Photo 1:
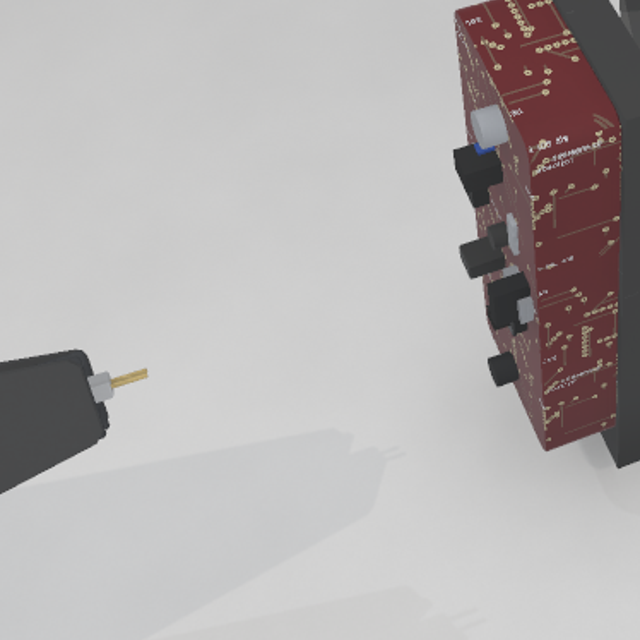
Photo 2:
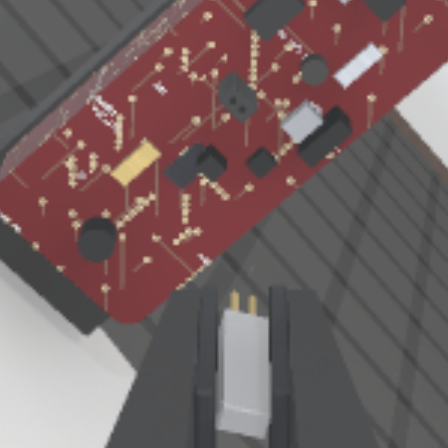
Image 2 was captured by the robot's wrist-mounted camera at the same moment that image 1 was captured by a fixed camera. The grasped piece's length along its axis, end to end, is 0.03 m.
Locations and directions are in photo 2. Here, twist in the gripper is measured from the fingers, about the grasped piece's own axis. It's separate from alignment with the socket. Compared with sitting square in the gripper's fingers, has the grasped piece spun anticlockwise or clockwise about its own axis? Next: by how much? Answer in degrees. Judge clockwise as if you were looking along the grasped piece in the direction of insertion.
Hard to tell from this view: somewhere between 28° clockwise and 10° anticlockwise. I'd look again from closer, or from another side.

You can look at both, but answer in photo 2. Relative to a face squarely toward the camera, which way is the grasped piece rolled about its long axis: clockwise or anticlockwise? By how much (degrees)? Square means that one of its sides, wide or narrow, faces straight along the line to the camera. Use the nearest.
Can't tell exactly from this view: somewhere between 29° clockwise and 11° anticlockwise. A closer look or another angle would help.

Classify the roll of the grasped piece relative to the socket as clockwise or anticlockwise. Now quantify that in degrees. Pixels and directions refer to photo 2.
Unclear from this view: somewhere between 25° anticlockwise and 63° anticlockwise. I'd look again from closer, or from another side.

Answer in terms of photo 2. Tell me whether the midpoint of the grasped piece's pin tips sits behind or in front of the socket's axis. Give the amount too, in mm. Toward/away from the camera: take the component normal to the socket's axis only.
1 mm behind
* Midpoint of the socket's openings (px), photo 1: [464, 262]
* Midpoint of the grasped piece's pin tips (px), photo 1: [147, 372]
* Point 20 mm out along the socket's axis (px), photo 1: [376, 291]
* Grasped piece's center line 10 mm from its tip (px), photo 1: [98, 388]
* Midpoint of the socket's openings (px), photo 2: [237, 105]
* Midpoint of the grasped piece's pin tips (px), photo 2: [243, 296]
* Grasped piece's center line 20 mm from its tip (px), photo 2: [243, 375]
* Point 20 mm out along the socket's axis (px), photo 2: [237, 148]
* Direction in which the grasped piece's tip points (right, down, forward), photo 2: [-0.05, -0.28, 0.96]
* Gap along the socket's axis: 70 mm
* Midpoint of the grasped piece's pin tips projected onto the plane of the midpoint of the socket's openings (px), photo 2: [242, 109]
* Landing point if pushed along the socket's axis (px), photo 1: [466, 266]
